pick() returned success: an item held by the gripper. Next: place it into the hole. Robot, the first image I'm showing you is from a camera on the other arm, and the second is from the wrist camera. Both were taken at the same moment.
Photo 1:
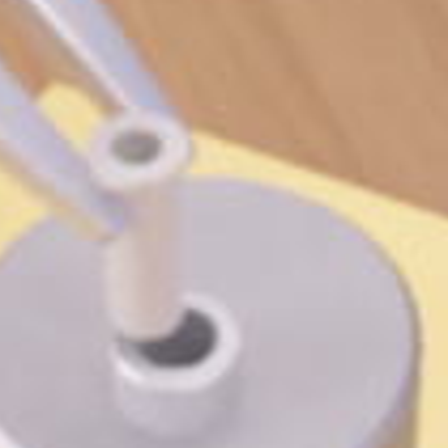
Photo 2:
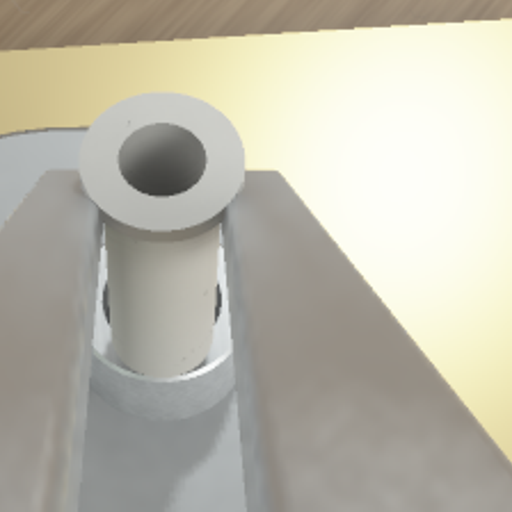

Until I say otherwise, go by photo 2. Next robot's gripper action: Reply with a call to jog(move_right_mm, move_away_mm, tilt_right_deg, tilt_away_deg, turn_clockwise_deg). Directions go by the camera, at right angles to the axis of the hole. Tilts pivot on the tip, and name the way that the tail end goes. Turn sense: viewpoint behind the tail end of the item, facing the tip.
jog(0.0, 5.2, 0, 0, 0)
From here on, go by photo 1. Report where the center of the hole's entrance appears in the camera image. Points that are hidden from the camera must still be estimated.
x=176, y=337
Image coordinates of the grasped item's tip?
x=146, y=312
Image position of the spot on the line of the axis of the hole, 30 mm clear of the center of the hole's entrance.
x=168, y=191
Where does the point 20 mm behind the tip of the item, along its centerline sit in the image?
x=140, y=216
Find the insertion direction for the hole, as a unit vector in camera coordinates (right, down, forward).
[0.03, 0.82, 0.57]
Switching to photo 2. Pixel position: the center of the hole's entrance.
x=162, y=299
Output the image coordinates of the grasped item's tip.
x=162, y=331
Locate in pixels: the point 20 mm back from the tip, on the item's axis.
x=162, y=236
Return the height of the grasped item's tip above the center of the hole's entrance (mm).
2.5
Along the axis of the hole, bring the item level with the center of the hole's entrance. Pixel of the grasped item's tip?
x=162, y=342
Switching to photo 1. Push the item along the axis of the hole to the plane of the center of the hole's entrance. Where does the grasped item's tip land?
x=147, y=323
